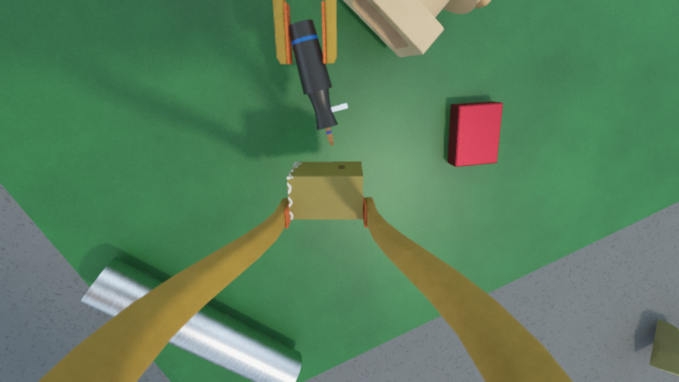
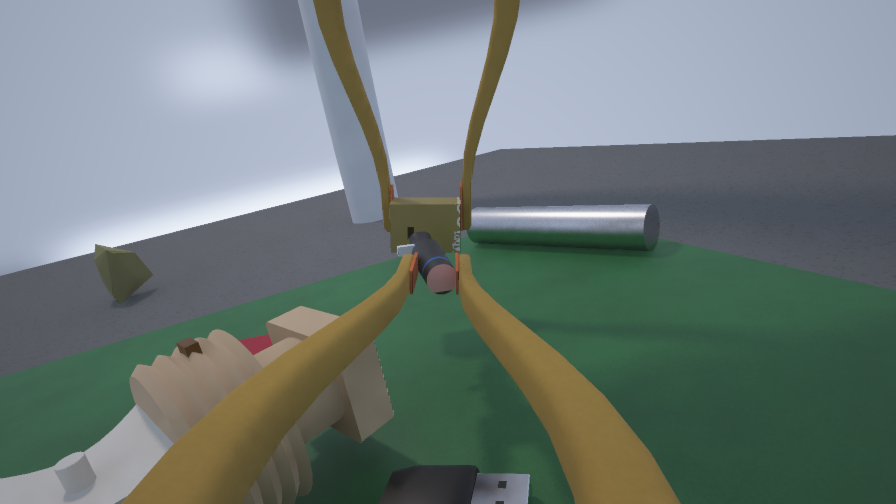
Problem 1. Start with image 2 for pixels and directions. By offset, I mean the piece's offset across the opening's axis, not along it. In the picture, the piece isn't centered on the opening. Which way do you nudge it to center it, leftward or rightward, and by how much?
Leftward, 3.1 mm
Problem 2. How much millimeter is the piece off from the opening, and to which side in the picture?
3.1 mm to the right
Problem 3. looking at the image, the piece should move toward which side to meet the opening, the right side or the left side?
the left side
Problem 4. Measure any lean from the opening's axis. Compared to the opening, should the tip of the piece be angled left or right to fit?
Right.
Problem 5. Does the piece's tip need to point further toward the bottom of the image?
Yes
